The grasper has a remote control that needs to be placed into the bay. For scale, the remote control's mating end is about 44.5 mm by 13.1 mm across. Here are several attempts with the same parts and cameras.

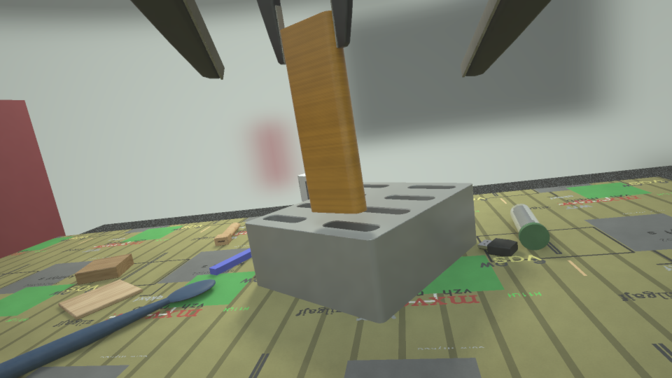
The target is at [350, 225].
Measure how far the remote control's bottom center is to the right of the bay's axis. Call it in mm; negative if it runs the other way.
-7
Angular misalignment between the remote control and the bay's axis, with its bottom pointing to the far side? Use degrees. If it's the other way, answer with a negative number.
-1.0
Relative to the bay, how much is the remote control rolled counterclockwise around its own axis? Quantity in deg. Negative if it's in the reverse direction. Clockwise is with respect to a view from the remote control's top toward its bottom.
2.2
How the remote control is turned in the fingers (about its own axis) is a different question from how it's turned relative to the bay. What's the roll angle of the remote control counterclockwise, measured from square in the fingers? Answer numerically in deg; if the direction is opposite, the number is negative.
0.0
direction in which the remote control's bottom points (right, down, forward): [0.16, 0.97, 0.18]
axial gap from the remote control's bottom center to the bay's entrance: 11 mm

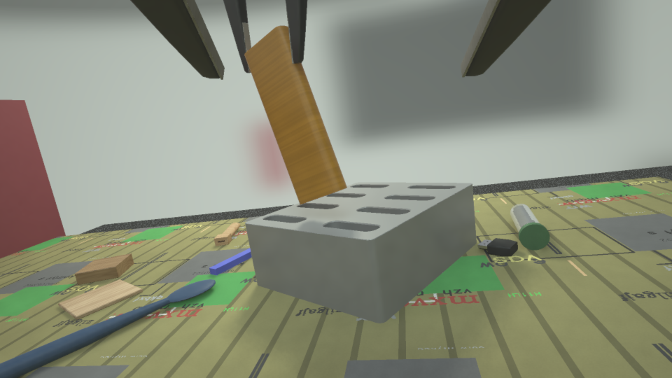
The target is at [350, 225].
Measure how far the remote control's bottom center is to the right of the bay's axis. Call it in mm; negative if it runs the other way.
-16
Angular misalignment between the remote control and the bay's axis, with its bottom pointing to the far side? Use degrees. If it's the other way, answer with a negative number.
-10.3
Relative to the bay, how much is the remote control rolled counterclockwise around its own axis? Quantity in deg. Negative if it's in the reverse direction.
5.1
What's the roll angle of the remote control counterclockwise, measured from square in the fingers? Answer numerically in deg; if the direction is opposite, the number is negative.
5.3
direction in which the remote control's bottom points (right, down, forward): [0.35, 0.94, 0.02]
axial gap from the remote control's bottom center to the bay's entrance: 17 mm

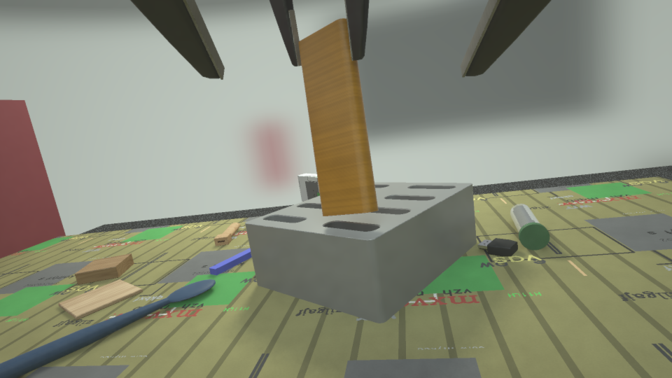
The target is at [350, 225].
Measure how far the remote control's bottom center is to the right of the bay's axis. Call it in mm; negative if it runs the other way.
1
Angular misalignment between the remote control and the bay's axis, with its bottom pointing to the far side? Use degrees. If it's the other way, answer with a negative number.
-11.0
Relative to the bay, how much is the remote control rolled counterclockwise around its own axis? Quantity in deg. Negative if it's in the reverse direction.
0.0
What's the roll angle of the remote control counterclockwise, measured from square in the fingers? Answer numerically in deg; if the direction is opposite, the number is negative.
-2.1
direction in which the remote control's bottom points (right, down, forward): [0.14, 0.99, 0.01]
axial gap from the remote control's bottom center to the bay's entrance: 9 mm

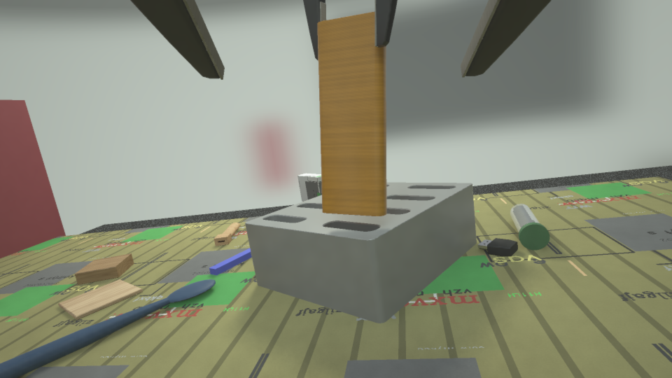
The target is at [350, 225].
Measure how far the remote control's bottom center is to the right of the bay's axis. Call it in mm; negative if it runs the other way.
3
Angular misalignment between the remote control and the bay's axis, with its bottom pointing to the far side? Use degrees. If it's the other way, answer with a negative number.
-4.4
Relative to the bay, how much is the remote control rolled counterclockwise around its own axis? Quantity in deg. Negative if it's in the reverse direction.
16.6
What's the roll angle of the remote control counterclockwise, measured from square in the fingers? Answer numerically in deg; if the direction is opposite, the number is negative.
16.6
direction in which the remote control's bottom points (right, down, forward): [0.02, 0.99, 0.13]
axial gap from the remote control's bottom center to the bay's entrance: 10 mm

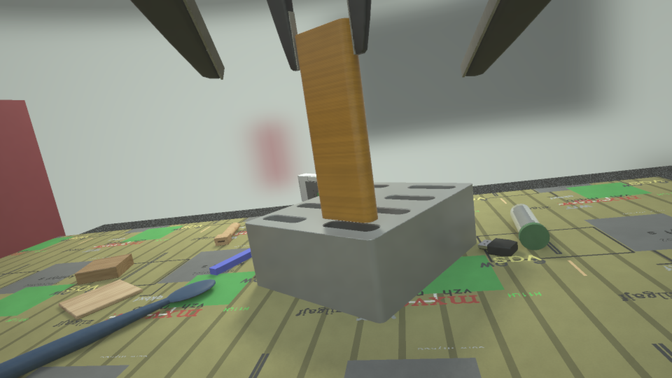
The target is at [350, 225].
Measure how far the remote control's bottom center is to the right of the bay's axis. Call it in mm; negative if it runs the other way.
0
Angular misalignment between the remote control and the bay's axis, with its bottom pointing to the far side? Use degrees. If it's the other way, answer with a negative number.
0.1
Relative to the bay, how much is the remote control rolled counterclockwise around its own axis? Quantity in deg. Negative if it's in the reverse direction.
0.0
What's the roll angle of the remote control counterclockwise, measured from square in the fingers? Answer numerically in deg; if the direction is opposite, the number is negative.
-4.6
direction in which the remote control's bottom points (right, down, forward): [0.14, 0.97, 0.20]
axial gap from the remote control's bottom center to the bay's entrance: 6 mm

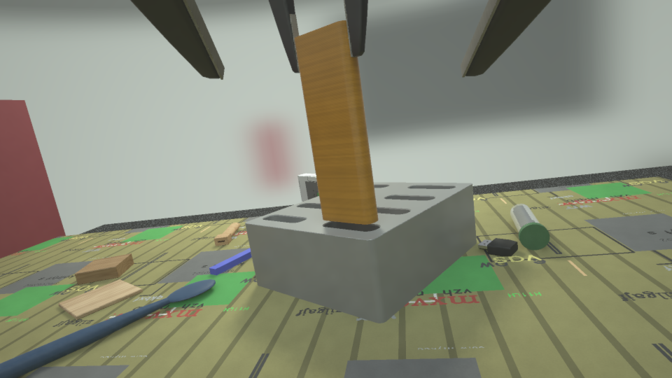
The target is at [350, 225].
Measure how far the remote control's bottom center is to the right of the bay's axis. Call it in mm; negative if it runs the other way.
0
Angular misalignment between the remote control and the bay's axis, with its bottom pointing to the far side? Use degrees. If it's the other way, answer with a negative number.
0.0
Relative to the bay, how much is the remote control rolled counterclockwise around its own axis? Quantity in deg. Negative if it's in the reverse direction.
0.0
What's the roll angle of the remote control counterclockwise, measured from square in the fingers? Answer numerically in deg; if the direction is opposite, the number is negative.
0.0
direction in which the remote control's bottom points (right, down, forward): [0.14, 0.97, 0.20]
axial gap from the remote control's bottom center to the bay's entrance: 4 mm
